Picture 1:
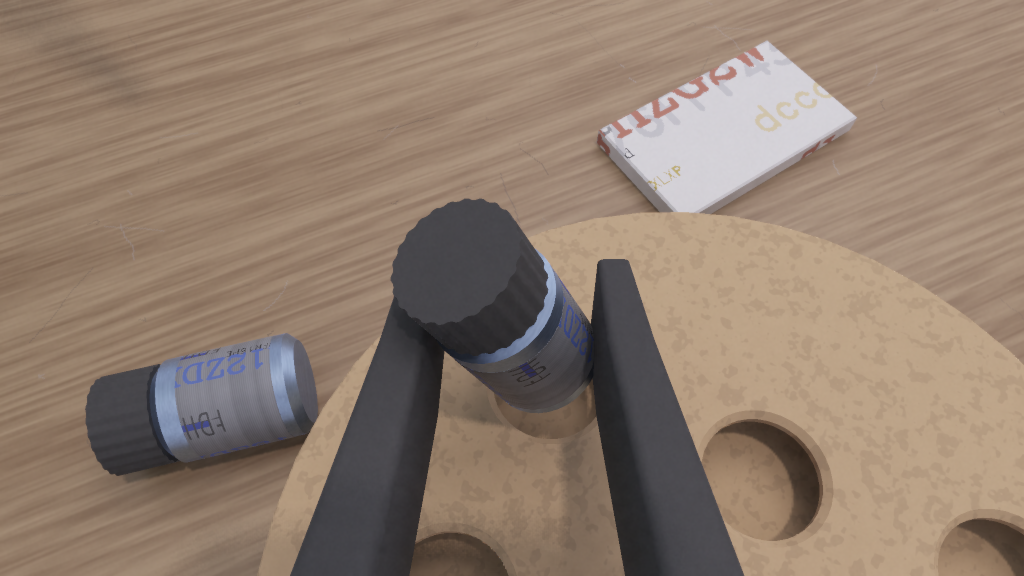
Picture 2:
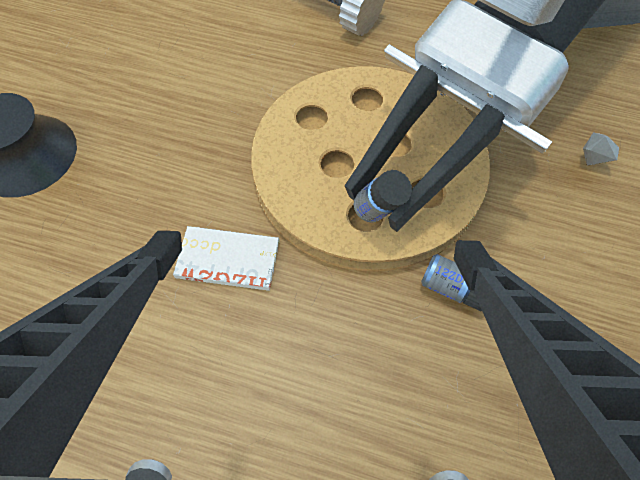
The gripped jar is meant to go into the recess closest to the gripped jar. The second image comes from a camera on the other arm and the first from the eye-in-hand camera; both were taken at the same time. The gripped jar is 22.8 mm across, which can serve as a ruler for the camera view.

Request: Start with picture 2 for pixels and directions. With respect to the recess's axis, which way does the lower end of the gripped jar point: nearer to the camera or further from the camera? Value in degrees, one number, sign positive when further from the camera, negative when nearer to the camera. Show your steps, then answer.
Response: Lower end at [369, 206]
30 mm back along its center line: [387, 193]
If it were straight, that would be at [373, 180]
The difference has a component of 8.3 px nearer to the camera
At about 1.38 px/mm, that's 8.3 / 1.38 = 6.0 mm
Its tail end leans asin(6.0 / 30) = 12° that way, so its lower end points further from the camera
Answer: 12

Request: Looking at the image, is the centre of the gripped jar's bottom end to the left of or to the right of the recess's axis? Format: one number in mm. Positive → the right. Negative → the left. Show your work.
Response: Lower end at [369, 206], recess at [366, 214]
Gap along the axis ≈ 11.9 mm
Pushed straight in, it lands at [367, 215]
Its miss has a component of 1.5 px to the right
Scale that way ≈ 1.48 px/mm
Offset = 1.5 / 1.48 = 1.0 mm
Answer: 1.0

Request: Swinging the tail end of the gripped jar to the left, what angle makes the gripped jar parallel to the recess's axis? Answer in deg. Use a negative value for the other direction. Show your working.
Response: Lower end at [369, 206]
30 mm back along its center line: [387, 193]
If it were straight, that would be at [373, 180]
The difference has a component of 15.4 px to the right
At about 1.66 px/mm, that's 15.4 / 1.66 = 9.3 mm
Its tail end leans asin(9.3 / 30) = 18° that way, so its lower end points to the left
Answer: 18

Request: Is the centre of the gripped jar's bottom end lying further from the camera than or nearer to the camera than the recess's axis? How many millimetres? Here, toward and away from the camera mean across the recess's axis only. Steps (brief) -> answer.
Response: Picture 2: lower end at [369, 206], recess at [366, 214]
Picture 1: lower end at [546, 360], recess at [549, 381]
Let g be the gap along the axis, d the offset away from picture 2's camera, and s the offset to the right in picture 2
s ≈ 1.0 mm
In picture 2 it looks 5.6 mm out along the axis: 0.51 g + 0.86 d = 5.6
In picture 1 it looks 4.0 mm out along the axis: 0.35 g - 0.74 d - 0.58 s = 4.0
Solving: g = 11.9 mm, d = -0.6 mm
Answer: 0.6 mm nearer
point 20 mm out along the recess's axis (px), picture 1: [553, 344]
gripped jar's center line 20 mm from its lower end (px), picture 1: [508, 318]
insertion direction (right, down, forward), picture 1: [0.00, 0.47, 0.88]
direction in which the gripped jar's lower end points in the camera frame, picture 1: [0.37, 0.46, 0.81]
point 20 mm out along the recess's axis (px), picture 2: [368, 198]
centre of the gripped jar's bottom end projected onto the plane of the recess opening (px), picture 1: [544, 381]
